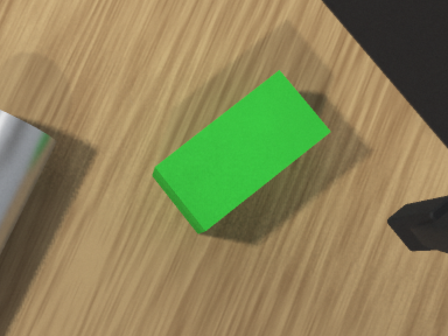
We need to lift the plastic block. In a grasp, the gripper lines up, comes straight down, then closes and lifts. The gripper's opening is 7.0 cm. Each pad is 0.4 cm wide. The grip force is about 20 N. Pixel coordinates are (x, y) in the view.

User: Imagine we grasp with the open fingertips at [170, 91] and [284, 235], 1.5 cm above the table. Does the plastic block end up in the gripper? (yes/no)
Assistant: yes
